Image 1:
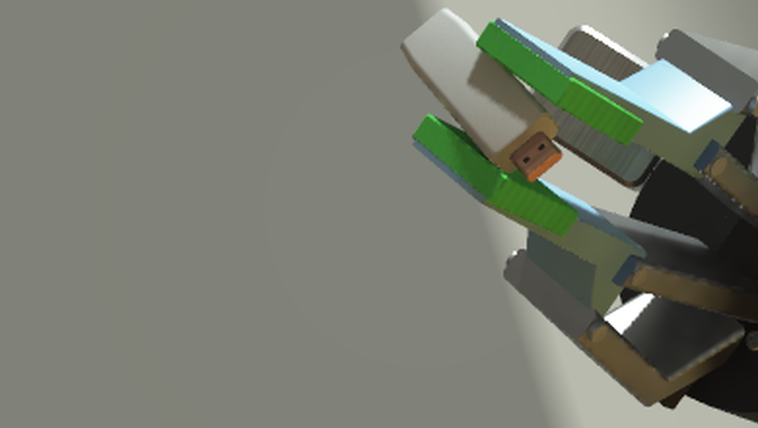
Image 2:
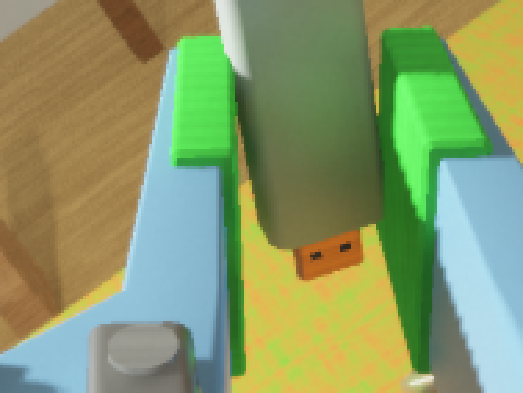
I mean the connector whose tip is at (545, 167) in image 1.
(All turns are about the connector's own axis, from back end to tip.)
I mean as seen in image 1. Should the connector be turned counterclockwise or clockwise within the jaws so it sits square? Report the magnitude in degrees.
counterclockwise, 15 degrees
